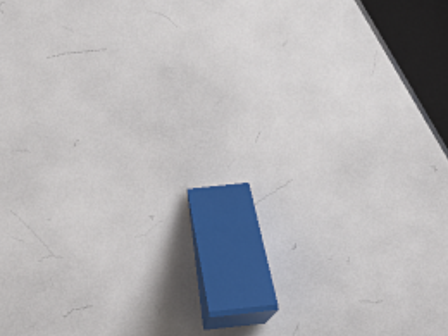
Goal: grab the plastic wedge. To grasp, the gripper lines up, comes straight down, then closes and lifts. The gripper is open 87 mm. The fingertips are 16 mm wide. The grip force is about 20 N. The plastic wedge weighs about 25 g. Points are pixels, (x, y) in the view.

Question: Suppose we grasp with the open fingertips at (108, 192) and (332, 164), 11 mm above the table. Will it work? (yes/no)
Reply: no
